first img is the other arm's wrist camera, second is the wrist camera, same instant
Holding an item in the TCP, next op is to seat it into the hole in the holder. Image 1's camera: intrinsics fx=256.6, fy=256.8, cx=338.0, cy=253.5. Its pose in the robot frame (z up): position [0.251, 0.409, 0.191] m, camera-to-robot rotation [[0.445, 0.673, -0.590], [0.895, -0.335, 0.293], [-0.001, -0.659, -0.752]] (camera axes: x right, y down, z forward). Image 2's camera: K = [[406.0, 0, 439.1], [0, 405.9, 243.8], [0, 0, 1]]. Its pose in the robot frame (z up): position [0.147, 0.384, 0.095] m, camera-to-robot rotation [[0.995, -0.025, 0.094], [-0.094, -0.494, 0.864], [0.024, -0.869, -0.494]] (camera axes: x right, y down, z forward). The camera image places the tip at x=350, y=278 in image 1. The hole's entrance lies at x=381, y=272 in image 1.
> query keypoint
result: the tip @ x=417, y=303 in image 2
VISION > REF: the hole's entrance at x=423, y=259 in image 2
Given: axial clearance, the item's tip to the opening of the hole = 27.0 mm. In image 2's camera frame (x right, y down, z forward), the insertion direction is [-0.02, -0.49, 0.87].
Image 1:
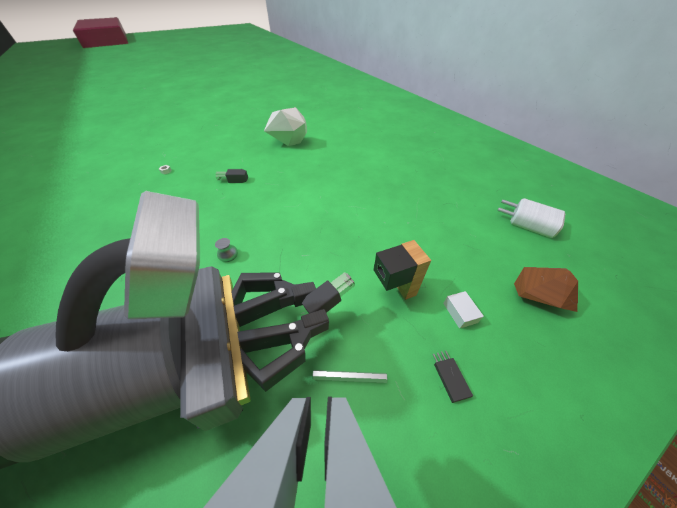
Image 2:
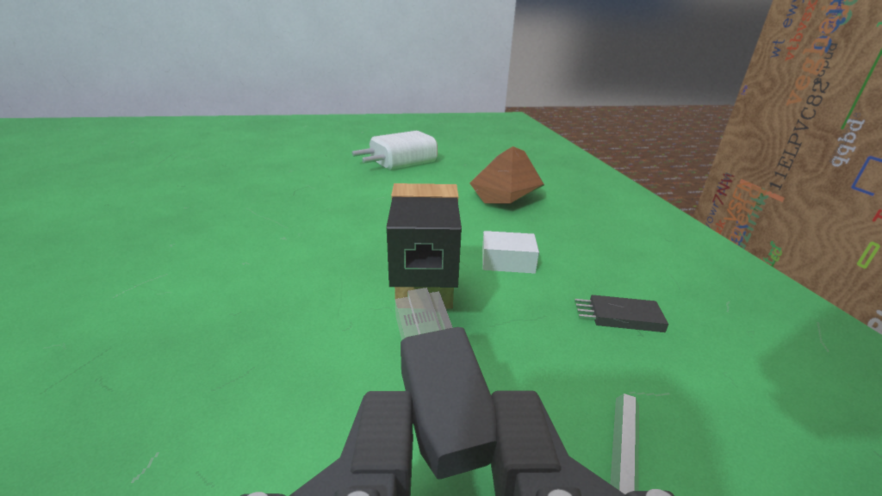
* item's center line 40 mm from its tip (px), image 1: x=308, y=310
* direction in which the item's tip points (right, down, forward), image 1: [0.78, -0.56, 0.26]
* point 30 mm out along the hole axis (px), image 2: x=422, y=320
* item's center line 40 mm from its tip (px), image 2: x=465, y=457
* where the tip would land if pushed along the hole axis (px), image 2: x=419, y=250
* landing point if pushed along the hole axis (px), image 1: x=380, y=268
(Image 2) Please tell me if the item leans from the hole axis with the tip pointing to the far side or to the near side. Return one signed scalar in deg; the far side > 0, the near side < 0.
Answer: -10
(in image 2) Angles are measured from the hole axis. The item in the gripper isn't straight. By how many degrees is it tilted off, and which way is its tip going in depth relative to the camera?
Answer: 10°, tip toward the camera
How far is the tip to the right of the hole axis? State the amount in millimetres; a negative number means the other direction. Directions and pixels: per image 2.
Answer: -1.5
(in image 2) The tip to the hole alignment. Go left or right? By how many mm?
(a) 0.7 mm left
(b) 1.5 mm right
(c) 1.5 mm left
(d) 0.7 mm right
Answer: b
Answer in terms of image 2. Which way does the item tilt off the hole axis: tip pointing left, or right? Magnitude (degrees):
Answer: left, 15°
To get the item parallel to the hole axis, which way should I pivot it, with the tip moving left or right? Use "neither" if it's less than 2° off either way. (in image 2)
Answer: right
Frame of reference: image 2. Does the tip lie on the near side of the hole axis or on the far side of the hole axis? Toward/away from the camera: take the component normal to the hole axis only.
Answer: near side
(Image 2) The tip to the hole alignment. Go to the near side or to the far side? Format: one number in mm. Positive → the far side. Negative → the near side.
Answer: 3.1
